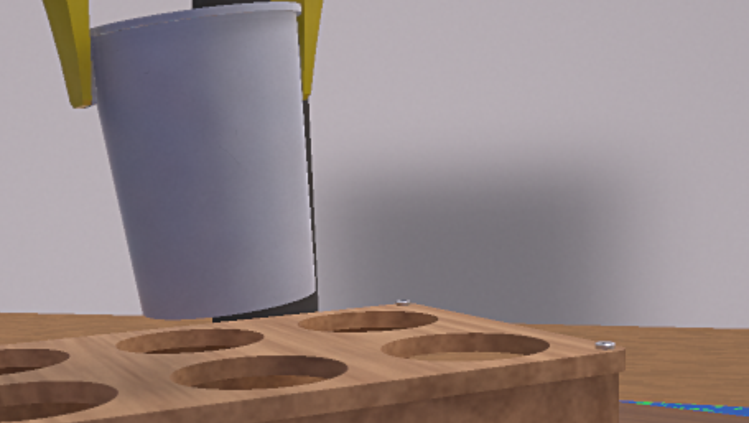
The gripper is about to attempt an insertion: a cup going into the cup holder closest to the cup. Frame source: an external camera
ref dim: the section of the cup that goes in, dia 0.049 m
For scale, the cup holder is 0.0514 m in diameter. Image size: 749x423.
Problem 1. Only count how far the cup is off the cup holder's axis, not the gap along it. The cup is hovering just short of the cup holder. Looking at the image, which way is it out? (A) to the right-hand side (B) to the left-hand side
B
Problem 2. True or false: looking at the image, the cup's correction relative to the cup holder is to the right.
True
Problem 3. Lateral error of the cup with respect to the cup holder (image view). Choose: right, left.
Left
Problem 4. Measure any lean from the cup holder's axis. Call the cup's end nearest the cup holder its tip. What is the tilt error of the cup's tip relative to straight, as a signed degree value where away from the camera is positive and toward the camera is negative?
+2°
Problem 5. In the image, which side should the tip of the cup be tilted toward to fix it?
Left
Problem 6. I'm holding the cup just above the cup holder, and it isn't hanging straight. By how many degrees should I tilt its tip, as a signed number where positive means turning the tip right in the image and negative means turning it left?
-5°
